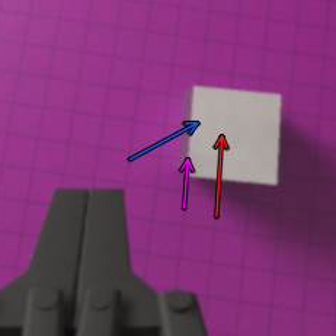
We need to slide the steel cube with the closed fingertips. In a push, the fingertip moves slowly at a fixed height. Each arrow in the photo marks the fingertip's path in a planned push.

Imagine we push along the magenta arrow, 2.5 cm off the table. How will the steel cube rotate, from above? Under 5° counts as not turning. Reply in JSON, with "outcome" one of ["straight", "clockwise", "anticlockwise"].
{"outcome": "clockwise"}
